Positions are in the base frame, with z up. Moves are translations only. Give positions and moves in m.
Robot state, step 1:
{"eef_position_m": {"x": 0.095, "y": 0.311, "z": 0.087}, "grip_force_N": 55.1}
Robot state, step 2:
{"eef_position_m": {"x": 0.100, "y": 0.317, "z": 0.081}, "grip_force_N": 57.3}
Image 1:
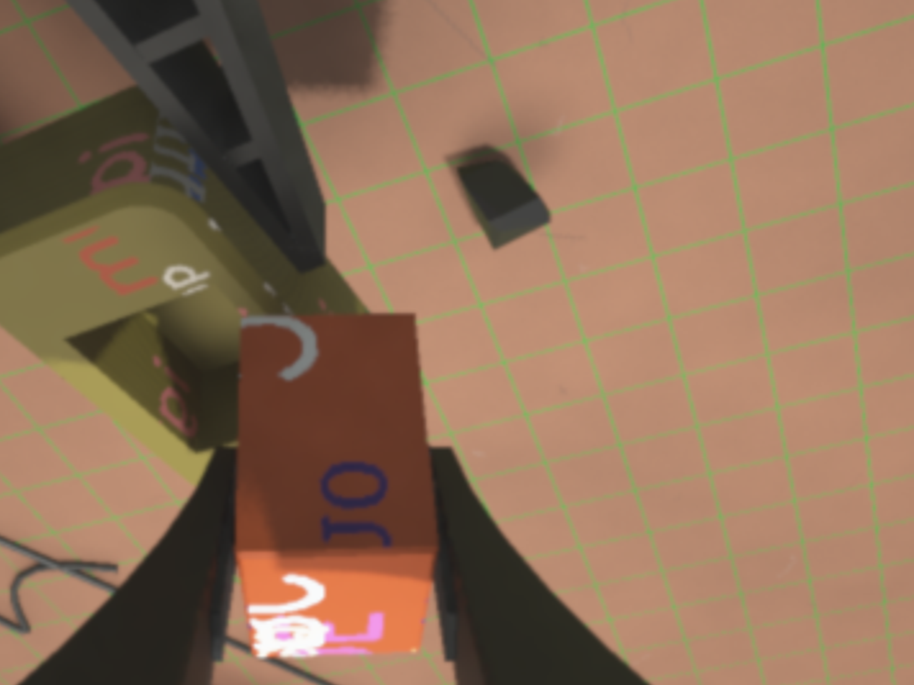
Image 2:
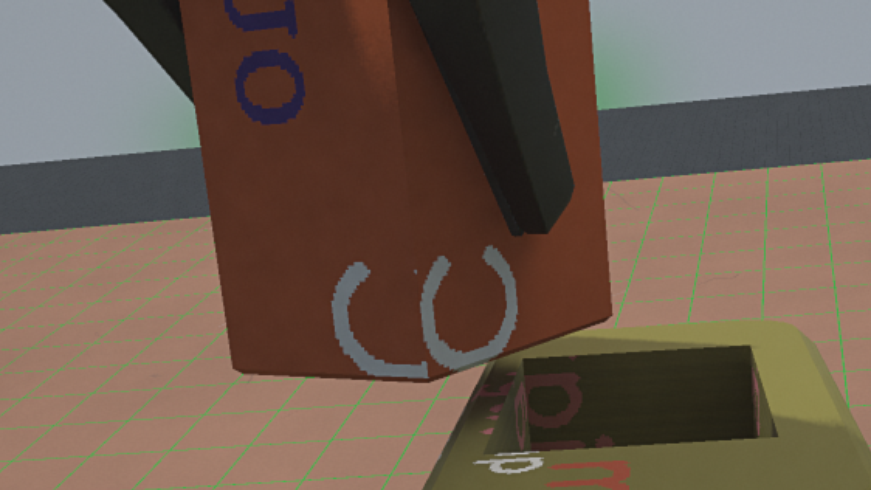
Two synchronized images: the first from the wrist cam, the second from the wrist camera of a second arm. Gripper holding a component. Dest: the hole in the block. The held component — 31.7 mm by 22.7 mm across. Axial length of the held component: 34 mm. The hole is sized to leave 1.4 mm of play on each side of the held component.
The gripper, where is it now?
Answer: {"x": 0.100, "y": 0.317, "z": 0.081}

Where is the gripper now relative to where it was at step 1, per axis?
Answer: {"x": 0.005, "y": 0.006, "z": -0.006}
